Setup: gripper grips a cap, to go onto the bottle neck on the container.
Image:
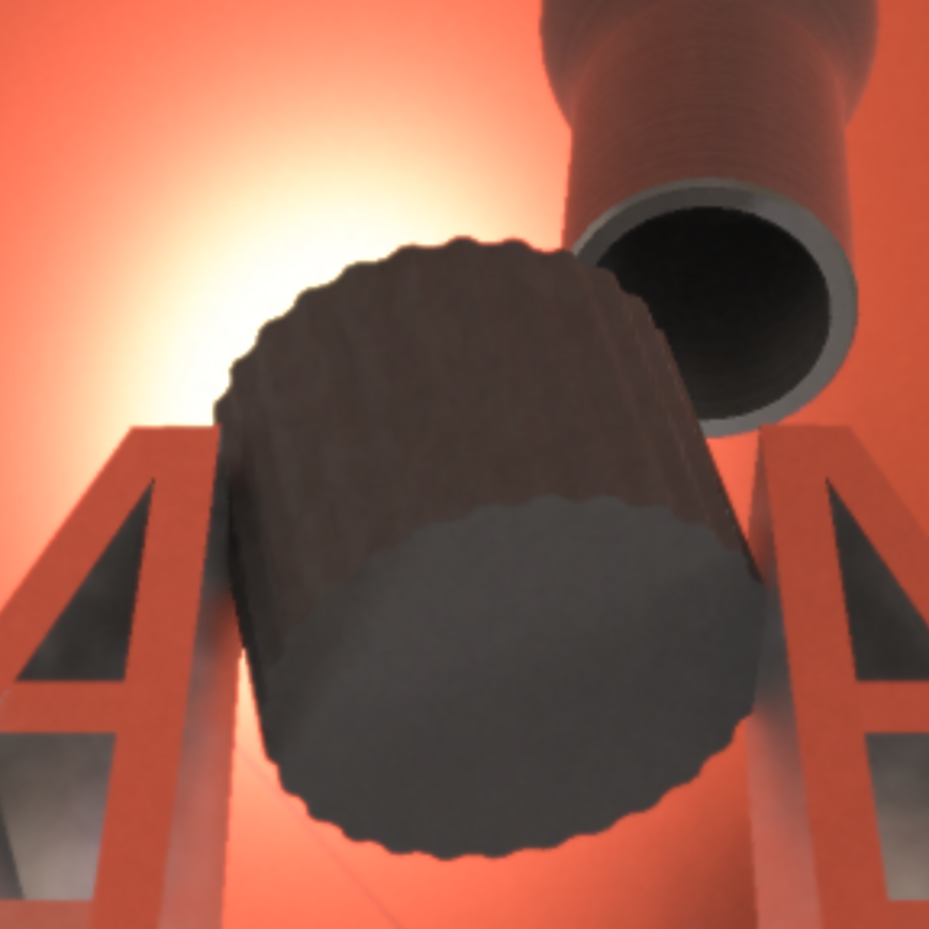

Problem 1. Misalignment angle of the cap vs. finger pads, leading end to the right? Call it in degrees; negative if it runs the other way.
-12
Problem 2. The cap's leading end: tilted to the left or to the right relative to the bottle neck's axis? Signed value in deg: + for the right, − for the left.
-16
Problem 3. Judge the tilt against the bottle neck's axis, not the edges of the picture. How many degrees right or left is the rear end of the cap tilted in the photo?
16° right.
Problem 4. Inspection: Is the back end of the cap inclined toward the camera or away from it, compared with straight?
The back end is inclined 6° away from the camera.
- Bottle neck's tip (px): (705, 316)
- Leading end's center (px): (443, 430)
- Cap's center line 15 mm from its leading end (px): (517, 681)
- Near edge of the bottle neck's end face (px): (721, 181)
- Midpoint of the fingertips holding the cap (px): (490, 527)
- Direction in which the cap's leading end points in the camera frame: [-0.21, -0.72, 0.66]
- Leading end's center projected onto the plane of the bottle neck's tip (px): (463, 300)
